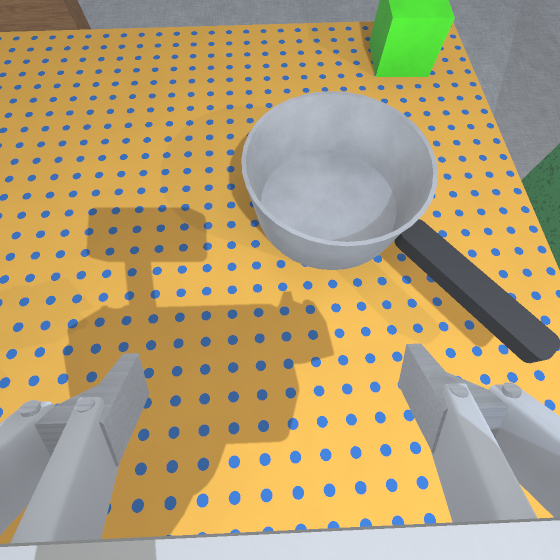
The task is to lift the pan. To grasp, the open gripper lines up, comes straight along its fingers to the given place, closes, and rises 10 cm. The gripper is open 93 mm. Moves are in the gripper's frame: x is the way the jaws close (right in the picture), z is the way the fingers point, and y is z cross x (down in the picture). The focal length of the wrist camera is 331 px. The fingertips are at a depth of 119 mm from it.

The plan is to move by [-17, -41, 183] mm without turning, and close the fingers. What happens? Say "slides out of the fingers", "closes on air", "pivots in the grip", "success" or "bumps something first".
pivots in the grip

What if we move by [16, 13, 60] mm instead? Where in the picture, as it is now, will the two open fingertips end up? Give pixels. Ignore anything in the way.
[215, 311] and [386, 306]

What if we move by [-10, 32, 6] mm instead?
[141, 422] and [362, 413]
